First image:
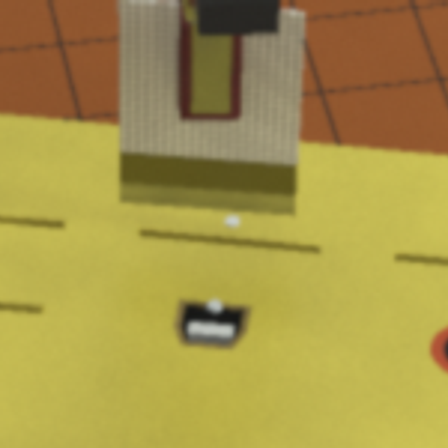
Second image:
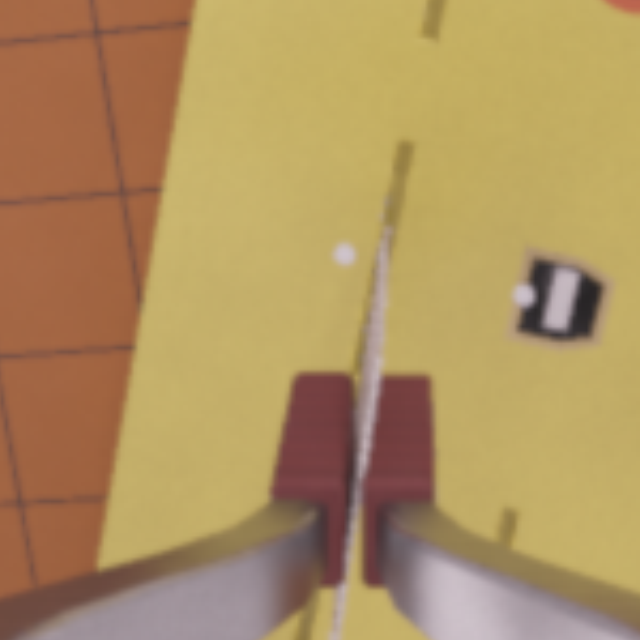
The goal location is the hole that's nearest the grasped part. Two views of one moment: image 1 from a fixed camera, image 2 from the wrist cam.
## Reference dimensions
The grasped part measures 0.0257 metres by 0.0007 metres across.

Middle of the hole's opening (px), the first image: (228, 239)
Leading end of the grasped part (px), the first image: (207, 207)
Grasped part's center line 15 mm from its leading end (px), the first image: (209, 130)
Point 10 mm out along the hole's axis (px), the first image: (229, 186)
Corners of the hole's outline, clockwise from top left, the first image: (139, 227), (320, 244), (318, 252), (137, 235)
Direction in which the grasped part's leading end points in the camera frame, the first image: [-0.04, 0.62, 0.78]
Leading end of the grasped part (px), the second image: (371, 312)
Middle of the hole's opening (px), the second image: (381, 261)
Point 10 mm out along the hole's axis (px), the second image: (370, 299)
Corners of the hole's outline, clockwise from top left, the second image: (398, 140), (415, 144), (365, 378), (349, 375)
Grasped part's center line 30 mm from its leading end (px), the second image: (358, 463)
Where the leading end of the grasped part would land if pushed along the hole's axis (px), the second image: (377, 290)
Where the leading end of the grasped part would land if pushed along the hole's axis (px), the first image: (207, 238)
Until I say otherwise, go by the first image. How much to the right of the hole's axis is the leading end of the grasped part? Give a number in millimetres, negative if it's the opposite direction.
-3
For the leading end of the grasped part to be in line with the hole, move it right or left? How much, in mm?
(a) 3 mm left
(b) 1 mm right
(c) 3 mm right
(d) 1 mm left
c
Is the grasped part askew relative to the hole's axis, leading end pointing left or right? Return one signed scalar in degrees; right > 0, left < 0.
-1
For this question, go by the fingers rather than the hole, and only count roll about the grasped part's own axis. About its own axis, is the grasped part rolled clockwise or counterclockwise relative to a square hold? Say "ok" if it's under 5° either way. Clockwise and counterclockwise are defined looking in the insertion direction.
Clockwise
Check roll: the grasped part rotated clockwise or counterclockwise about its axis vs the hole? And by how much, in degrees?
Counterclockwise, 3°
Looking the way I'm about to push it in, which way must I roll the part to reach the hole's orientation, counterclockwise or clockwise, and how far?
Clockwise, 3°.
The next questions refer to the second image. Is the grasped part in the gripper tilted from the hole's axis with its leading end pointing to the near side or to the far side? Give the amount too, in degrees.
Far side, 2°
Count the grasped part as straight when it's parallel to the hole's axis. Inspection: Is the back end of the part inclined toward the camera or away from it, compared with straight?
The back end is inclined 2° toward the camera.
